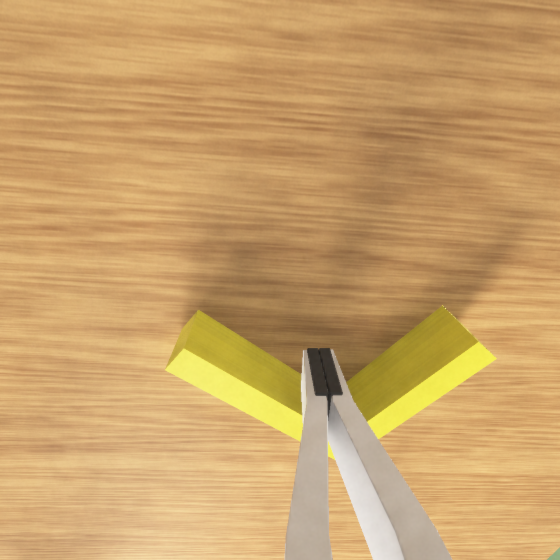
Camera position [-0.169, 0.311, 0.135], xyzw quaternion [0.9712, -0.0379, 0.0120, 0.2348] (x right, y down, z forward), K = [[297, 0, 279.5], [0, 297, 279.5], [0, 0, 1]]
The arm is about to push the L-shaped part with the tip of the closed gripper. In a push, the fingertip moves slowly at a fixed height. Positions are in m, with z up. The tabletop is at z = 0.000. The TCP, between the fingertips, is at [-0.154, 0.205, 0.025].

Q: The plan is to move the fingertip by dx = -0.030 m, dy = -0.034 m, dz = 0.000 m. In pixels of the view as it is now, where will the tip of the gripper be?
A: [262, 419]

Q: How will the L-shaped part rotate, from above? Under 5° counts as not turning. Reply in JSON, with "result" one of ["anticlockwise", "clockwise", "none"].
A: {"result": "anticlockwise"}

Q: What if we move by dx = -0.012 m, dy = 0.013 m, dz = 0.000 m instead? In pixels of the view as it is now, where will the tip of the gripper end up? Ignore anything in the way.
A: [290, 350]

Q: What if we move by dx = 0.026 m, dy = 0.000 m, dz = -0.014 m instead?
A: [360, 345]

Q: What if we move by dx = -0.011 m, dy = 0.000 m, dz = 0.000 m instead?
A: [293, 370]

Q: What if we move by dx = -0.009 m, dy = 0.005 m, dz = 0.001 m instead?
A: [297, 363]

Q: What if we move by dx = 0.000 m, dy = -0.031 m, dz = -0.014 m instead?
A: [313, 390]

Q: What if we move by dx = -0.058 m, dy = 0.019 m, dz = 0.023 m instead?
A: [178, 385]
